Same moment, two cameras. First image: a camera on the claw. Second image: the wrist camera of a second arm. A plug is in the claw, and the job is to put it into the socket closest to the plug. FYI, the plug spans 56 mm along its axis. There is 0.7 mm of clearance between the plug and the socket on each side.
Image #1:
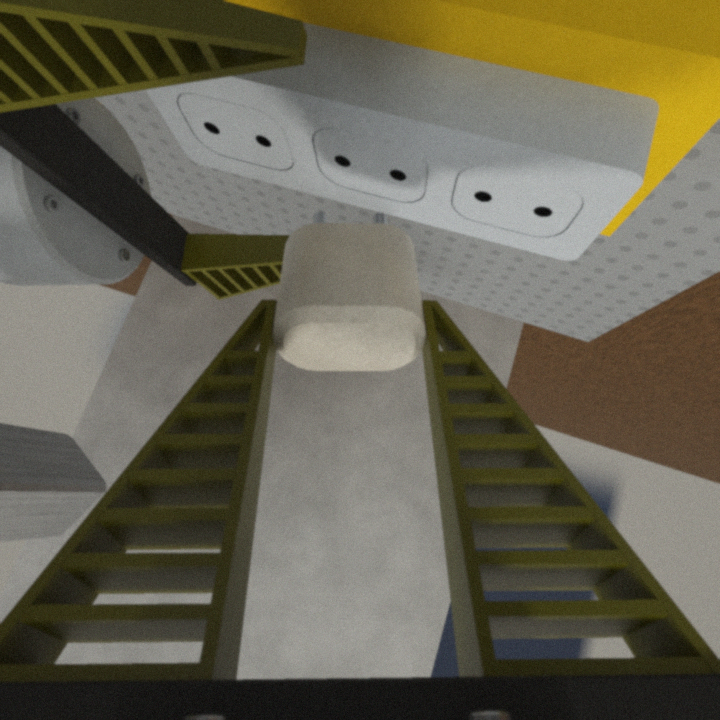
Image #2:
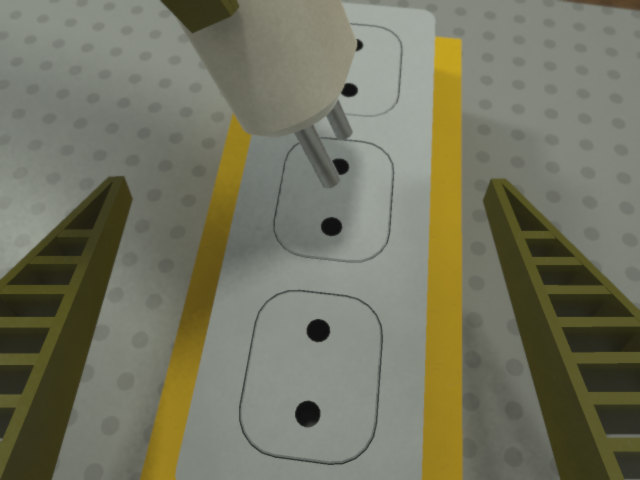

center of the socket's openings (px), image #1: (369, 168)
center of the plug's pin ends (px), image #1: (349, 217)
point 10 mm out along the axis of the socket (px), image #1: (360, 194)
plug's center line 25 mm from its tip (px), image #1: (349, 266)
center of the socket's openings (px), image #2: (335, 195)
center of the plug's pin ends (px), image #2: (339, 158)
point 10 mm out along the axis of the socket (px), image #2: (336, 175)
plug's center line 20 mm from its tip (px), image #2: (302, 84)
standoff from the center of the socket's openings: 18.4 mm
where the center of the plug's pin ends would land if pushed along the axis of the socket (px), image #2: (336, 198)
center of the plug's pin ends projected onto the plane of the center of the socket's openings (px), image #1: (367, 168)
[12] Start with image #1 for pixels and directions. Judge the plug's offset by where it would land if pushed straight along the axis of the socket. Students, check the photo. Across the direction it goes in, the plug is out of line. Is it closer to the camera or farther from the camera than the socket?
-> Farther
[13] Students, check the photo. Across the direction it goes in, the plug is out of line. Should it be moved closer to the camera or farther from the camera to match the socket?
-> Closer
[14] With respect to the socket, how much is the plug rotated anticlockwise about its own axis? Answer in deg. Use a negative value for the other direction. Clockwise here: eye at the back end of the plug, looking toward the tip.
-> 0
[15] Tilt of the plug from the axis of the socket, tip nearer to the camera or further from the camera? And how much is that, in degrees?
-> further, 32 degrees
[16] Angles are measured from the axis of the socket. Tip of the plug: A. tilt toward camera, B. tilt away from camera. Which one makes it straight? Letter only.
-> A
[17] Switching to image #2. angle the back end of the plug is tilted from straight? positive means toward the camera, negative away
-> -22°
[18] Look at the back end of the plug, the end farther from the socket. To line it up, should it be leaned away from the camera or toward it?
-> Toward it
